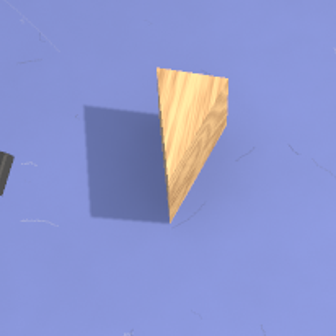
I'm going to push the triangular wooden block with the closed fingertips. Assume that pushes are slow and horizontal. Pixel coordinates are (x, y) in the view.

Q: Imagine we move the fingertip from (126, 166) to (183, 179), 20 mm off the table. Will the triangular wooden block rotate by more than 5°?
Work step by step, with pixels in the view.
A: In the view, it goes mostly right.
The center of mass is at (185, 131).
The push's line passes below the center of mass.
Pushing right, below the center of mass, turns it counterclockwise.
Answer: Yes
